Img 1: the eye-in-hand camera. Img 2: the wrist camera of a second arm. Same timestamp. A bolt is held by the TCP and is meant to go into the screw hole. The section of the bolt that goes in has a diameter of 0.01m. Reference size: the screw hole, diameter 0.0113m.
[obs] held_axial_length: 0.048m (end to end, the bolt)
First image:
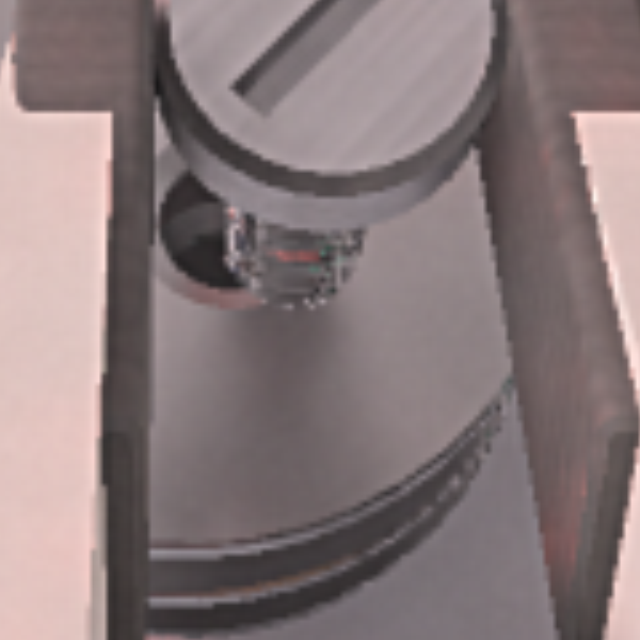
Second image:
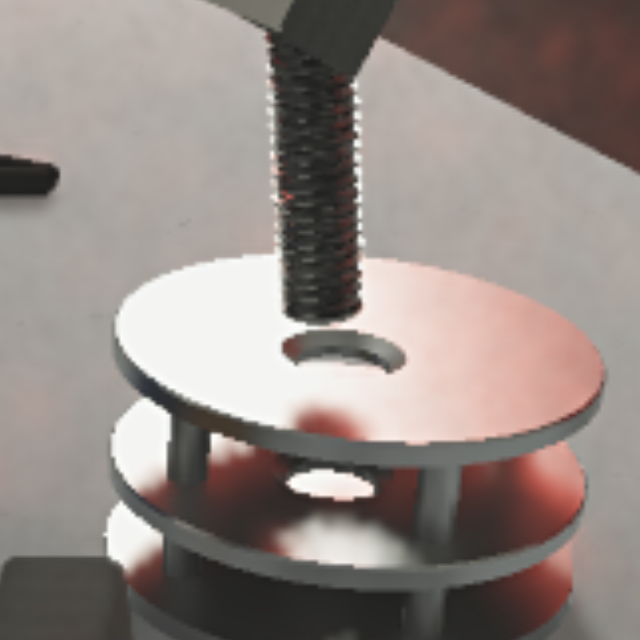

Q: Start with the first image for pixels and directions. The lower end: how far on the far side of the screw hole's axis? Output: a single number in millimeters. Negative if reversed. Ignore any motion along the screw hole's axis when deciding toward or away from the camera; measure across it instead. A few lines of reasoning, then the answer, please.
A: The first image: lower end at (290, 244), screw hole at (230, 215)
The second image: lower end at (321, 309), screw hole at (343, 352)
Let g be the gap along the axis, d the offset away from the first image's camera, and s the offset to the right in the first image
s ≈ 4.7 mm
In the first image it looks -1.9 mm out along the axis: 0.38 g + 0.92 d - 0.03 s = -1.9
In the second image it looks 4.6 mm out along the axis: 0.93 g + 0.13 d - 0.35 s = 4.6
Solving: g = 7.4 mm, d = -5.0 mm
Answer: -5.0

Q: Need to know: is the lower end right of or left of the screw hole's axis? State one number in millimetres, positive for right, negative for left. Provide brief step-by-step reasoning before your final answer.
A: Lower end at (290, 244), screw hole at (230, 215)
Gap along the axis ≈ 7.5 mm
Pushed straight in, it lands at (286, 280)
Its miss has a component of 61.1 px right
Scale that way ≈ 13.08 px/mm
Offset = 61.1 / 13.08 = 4.7 mm
Answer: 4.7

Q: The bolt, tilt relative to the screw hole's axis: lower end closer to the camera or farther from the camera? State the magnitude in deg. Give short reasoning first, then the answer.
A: If it were straight, the bolt would be seen about 22° from end-on
It's seen about 14° from end-on
Its upper end leans 22 - 14 = 8° closer to the camera, so its lower end points farther from the camera
Answer: 8 degrees farther

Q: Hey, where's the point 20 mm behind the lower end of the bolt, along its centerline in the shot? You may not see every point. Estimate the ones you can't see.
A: (304, 168)

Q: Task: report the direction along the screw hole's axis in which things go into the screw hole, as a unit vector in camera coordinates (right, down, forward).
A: [0.00, 0.45, 0.89]

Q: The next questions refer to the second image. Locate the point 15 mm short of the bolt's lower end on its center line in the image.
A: (316, 183)

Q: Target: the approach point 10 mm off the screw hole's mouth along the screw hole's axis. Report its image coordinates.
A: (351, 272)

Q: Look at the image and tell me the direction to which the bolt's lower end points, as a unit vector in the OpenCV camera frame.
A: [0.00, 0.83, 0.56]

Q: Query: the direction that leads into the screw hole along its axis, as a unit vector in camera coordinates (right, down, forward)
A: [-0.11, 0.86, 0.51]

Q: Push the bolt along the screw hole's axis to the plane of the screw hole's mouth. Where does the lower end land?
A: (316, 369)
